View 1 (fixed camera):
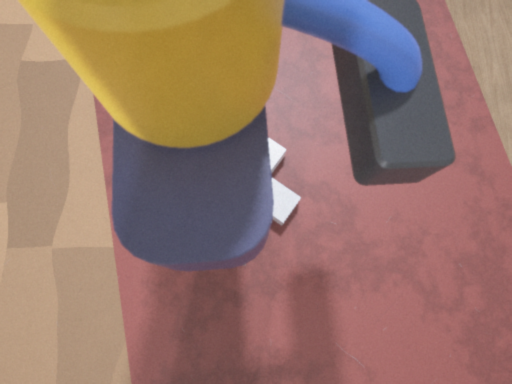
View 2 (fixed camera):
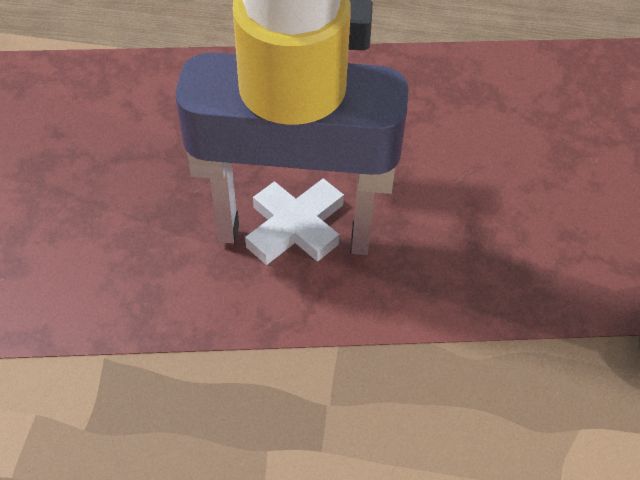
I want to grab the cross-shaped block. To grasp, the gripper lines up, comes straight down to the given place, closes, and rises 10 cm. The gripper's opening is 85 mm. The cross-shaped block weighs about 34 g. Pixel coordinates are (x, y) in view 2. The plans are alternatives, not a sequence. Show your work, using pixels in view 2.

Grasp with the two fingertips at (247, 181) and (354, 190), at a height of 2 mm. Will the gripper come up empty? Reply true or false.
Way in: clear.
The fingers overlap it by 11 mm from their tips.
They only catch its edge, so the first finger pushes it aside.
Answer: true

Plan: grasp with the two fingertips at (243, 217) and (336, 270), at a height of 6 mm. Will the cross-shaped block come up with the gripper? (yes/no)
Way in: clear.
The fingers overlap it by 7 mm from their tips.
Width at the pads: 49 mm
Once gripped, the pads press on it about 10° from head-on.
Weight: about 34 g
Center of mass: (295, 220), 19 mm horizontally from the middle of where it's gripped
The pads can hold that.
Answer: yes

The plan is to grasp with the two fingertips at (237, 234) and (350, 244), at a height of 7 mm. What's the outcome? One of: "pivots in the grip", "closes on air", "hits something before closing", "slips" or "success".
Way in: clear.
The fingers overlap it by 6 mm from their tips.
Width at the pads: 68 mm
Once gripped, the pads press on it head-on.
Weight: about 34 g
Center of mass: (295, 220), 18 mm horizontally from the middle of where it's gripped
The pads can hold that.
Answer: success

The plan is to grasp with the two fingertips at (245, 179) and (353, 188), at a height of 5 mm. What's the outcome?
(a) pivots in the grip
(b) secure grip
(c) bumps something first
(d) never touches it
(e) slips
Way in: clear.
The fingers overlap it by 8 mm from their tips.
They meet a corner or a slope.
That's too steep for friction to hold.
Answer: e

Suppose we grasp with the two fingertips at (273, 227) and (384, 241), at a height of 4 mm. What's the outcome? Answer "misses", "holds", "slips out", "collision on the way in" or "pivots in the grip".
Way in: a finger hits the cross-shaped block at (271, 225).
Answer: collision on the way in
